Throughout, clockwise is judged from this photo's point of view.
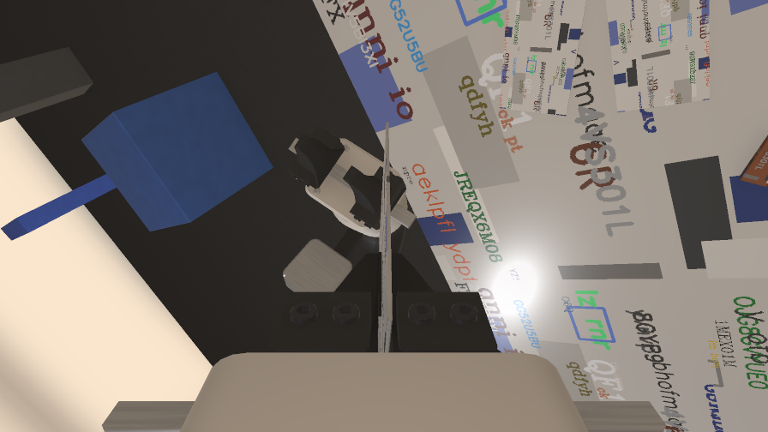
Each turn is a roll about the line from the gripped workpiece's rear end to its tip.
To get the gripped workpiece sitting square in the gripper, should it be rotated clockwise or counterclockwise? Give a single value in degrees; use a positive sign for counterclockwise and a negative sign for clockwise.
3
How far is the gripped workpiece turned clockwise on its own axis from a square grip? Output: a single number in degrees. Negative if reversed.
3
